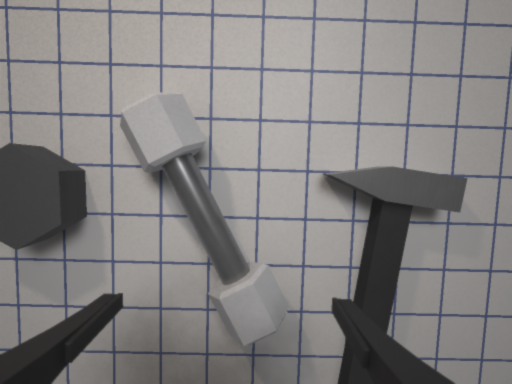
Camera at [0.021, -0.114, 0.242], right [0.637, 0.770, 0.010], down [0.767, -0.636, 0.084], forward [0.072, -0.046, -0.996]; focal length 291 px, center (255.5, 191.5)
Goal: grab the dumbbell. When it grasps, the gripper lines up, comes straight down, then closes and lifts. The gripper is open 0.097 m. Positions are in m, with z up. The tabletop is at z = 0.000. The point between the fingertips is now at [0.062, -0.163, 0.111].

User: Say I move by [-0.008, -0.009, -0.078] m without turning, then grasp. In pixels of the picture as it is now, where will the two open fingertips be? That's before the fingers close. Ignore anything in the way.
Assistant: [154, 250] and [286, 253]

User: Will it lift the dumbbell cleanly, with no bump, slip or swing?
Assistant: No
